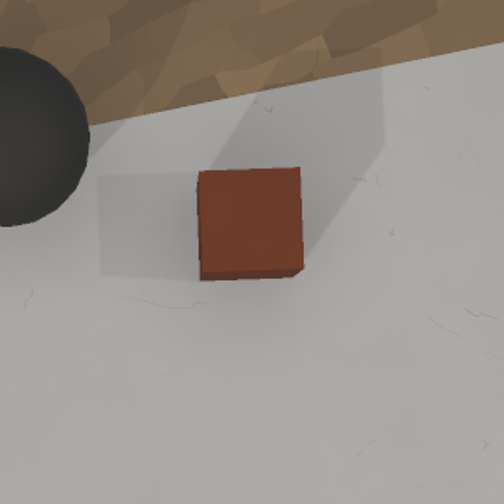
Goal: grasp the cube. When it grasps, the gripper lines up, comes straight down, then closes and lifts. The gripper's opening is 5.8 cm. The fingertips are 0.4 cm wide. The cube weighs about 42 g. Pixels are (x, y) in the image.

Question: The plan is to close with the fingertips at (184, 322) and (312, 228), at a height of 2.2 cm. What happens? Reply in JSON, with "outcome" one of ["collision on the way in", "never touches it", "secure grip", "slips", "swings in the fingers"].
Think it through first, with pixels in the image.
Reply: Way in: clear.
The fingers overlap it by 1.4 cm from their tips.
They meet a corner or a slope.
That's too steep for friction to hold.
Answer: {"outcome": "slips"}
